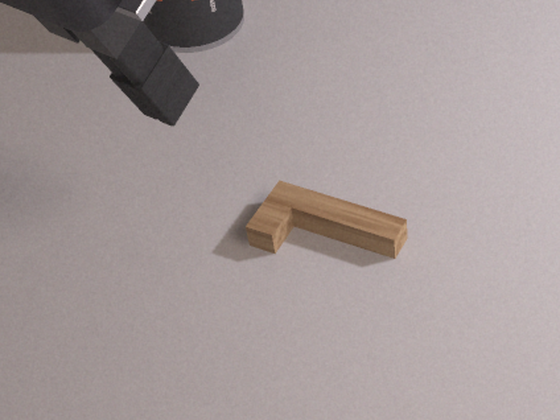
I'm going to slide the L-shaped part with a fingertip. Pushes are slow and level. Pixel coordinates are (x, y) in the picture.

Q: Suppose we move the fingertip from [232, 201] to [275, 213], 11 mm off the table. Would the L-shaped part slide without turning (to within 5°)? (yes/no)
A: yes
